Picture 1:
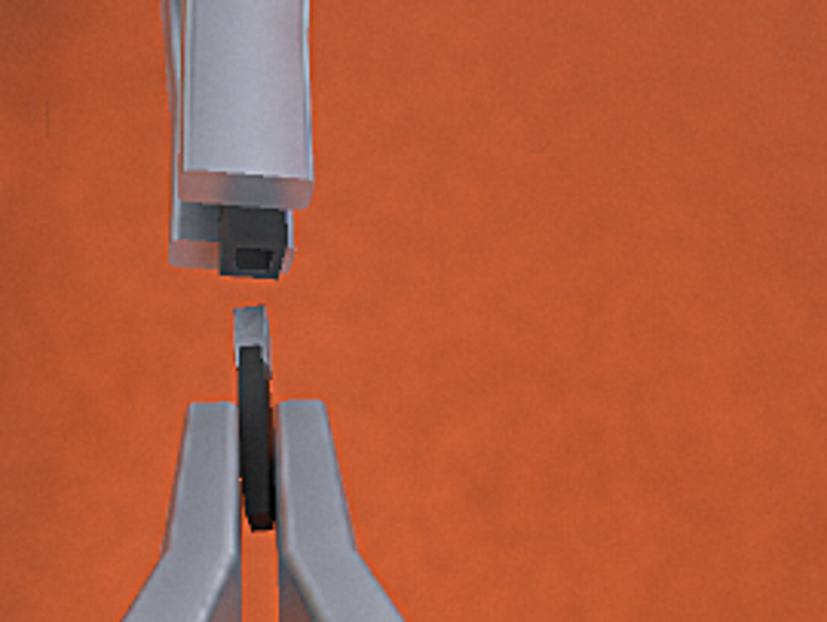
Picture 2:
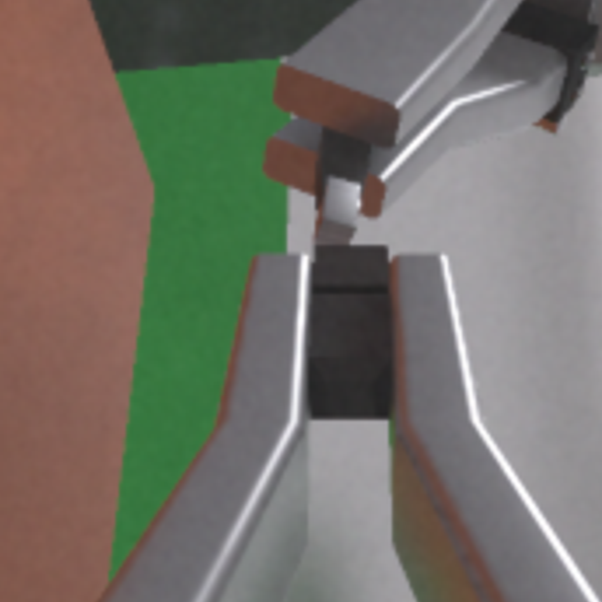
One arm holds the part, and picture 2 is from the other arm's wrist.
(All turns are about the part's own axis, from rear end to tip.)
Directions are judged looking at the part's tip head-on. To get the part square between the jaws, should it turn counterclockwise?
yes
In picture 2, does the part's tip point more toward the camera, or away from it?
toward
